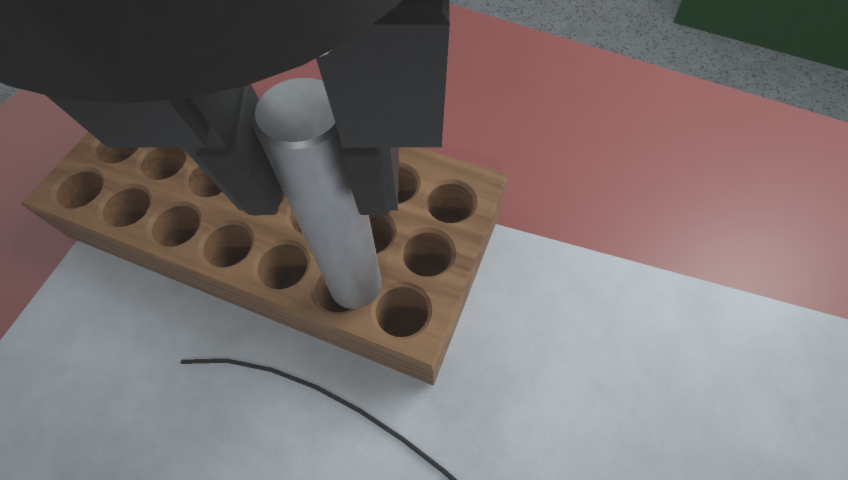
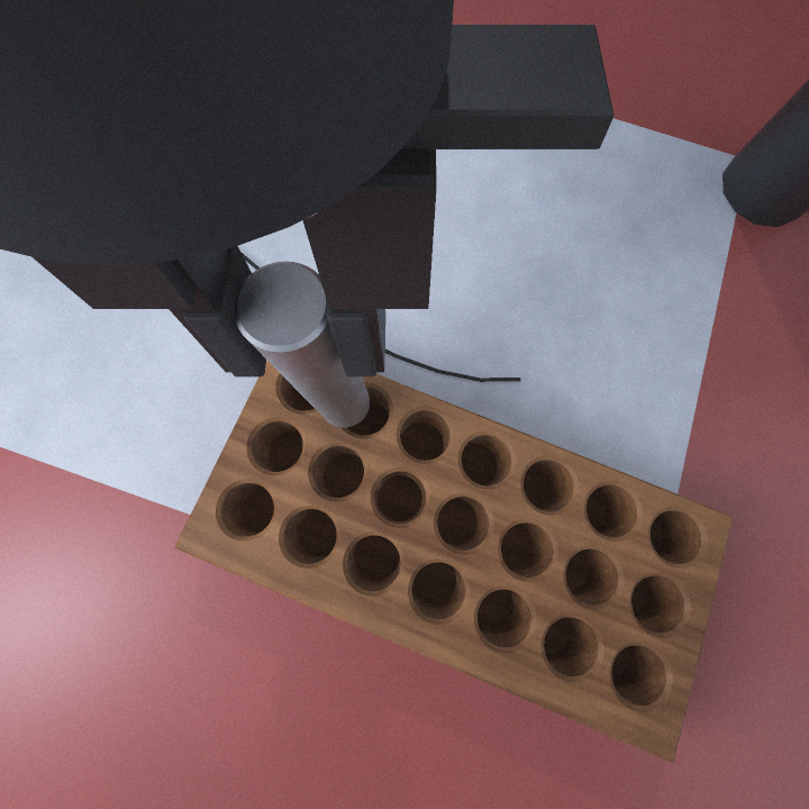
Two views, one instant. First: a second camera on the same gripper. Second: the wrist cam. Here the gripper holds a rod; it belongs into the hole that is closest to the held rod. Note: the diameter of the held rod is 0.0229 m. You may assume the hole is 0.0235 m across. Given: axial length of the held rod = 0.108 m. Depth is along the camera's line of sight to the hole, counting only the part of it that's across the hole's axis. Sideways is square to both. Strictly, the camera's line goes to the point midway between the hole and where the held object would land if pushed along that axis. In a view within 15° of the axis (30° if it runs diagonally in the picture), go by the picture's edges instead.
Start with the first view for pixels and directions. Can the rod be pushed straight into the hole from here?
Not yet. Move the rod 7 mm to the left and 5 mm further from the camera. Then slide it straight in.
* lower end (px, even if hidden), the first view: (356, 285)
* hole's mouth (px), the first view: (339, 286)
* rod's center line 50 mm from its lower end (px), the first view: (337, 229)
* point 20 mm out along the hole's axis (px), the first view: (330, 268)
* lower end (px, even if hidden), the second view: (345, 403)
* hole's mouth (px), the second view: (364, 410)
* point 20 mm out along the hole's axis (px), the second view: (361, 400)
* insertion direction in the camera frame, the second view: [-0.03, 0.21, 0.98]
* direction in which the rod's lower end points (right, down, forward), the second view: [0.00, 0.22, 0.98]
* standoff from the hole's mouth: 6 mm
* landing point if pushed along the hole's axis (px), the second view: (346, 405)
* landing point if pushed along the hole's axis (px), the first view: (358, 290)
